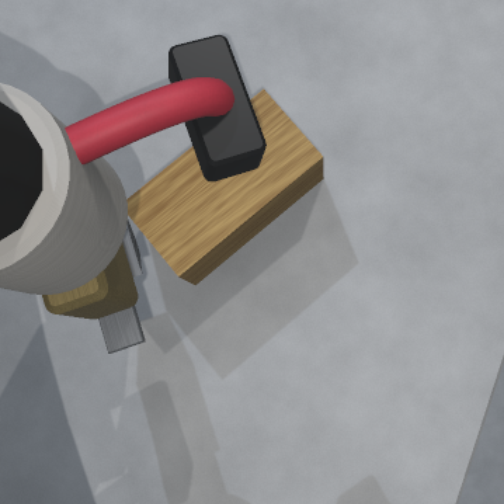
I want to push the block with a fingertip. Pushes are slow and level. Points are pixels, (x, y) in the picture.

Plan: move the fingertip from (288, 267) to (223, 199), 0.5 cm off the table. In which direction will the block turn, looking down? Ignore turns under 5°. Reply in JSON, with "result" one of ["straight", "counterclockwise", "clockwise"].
{"result": "clockwise"}
